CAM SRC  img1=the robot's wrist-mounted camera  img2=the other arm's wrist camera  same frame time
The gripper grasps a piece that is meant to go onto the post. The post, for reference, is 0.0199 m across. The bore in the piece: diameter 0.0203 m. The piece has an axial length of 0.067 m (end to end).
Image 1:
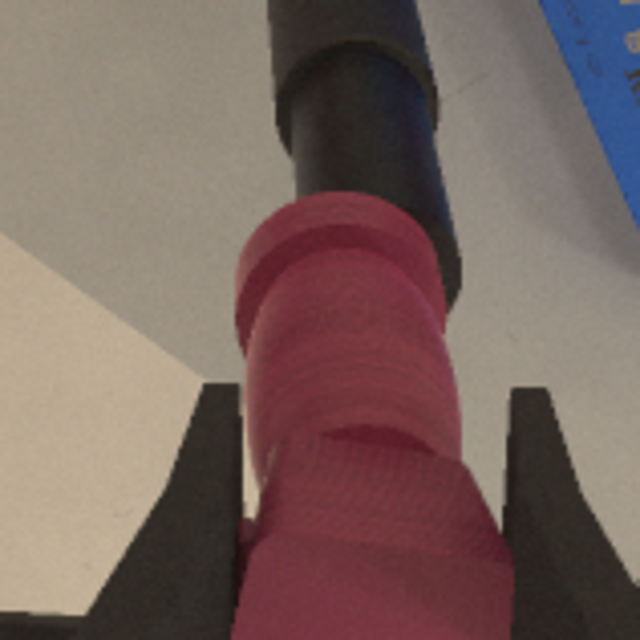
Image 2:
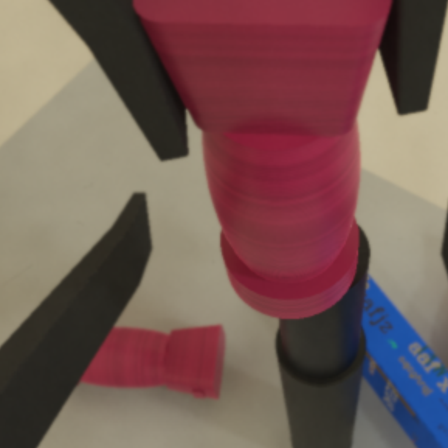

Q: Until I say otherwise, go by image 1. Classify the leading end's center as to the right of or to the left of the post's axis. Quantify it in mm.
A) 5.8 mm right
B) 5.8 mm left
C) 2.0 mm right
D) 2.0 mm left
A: B
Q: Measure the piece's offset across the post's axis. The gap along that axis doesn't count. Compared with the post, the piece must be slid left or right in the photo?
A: Right
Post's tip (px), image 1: (383, 277)
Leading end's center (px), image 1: (337, 284)
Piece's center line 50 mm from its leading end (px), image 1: (364, 517)
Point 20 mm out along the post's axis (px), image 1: (396, 360)
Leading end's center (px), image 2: (291, 258)
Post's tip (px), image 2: (319, 251)
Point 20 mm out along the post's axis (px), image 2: (319, 195)
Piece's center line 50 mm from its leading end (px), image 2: (275, 78)
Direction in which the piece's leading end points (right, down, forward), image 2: [0.05, 0.50, 0.87]
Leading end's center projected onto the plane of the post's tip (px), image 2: (291, 259)
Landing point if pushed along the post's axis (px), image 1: (337, 284)
